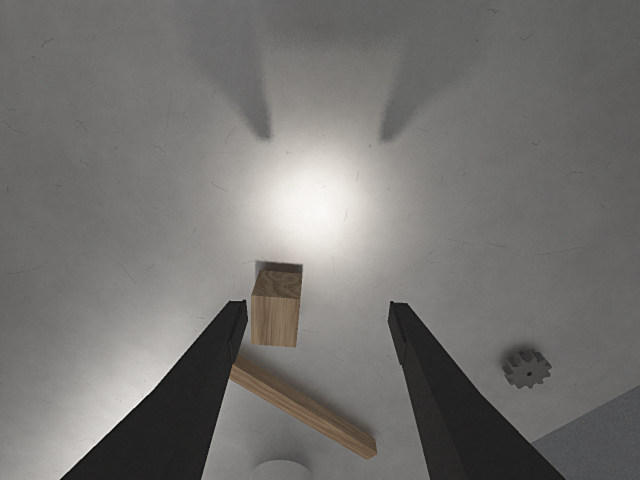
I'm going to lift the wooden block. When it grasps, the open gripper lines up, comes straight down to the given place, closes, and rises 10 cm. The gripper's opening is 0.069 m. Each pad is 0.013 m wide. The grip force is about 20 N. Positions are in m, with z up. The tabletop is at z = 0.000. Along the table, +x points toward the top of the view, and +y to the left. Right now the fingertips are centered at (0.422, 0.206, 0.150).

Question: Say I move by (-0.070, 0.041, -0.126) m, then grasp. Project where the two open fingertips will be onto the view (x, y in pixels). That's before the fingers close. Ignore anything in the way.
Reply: (238, 287) and (312, 288)

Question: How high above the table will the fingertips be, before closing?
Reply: 0.023 m

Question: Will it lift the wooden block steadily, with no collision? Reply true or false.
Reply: true

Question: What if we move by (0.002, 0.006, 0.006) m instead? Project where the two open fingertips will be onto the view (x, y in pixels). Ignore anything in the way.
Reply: (231, 315) and (378, 316)

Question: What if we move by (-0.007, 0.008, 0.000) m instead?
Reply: (233, 320) and (372, 322)

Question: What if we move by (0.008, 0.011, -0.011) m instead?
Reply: (228, 283) and (364, 285)

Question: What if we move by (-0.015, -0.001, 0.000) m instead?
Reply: (251, 333) and (387, 334)

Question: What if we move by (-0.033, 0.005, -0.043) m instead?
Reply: (258, 310) and (364, 311)

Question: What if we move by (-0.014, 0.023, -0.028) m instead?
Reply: (221, 298) and (338, 300)

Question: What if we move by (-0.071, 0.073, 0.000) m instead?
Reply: (134, 408) and (252, 409)

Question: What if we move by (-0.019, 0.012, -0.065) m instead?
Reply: (251, 273) and (351, 274)
